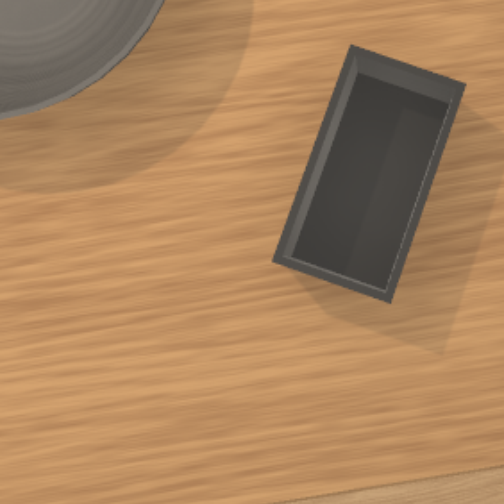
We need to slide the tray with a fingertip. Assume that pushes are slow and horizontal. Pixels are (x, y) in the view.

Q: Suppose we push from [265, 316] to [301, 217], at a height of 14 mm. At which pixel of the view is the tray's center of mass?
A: [370, 177]

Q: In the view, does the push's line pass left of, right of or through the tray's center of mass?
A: Left of it

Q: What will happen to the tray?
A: It slides, and turns clockwise by about 10° (seen from above).
